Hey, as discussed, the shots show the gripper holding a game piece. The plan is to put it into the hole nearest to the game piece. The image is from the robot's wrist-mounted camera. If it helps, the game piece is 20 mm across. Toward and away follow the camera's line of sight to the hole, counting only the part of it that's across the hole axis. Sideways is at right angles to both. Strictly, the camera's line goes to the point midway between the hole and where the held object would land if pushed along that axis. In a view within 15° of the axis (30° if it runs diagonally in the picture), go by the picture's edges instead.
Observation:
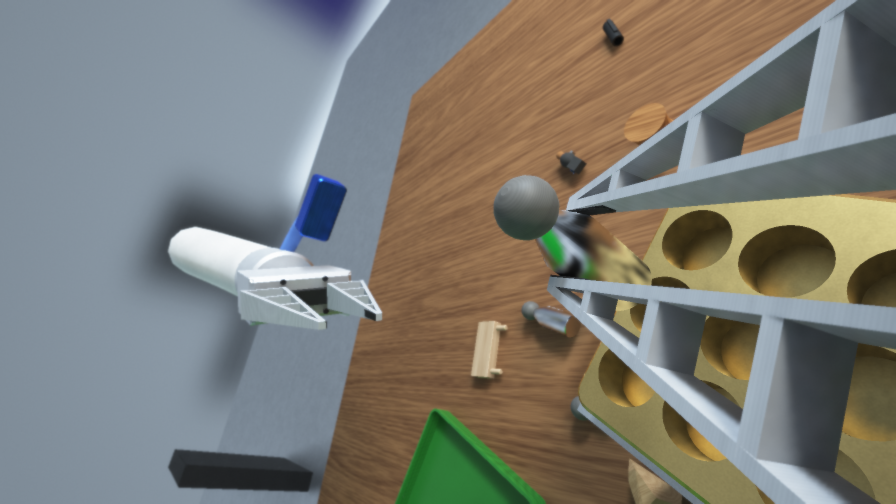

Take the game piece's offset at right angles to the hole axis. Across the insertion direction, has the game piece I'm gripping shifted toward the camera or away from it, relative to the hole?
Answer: It has shifted toward the camera.

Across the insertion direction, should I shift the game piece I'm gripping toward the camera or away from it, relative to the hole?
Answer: I should shift it away from the camera.

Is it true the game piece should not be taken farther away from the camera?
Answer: No

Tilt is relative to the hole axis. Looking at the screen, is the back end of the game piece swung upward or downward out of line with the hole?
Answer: upward

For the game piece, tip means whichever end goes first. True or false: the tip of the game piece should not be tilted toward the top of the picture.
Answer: False

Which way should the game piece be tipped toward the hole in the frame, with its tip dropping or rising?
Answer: rising
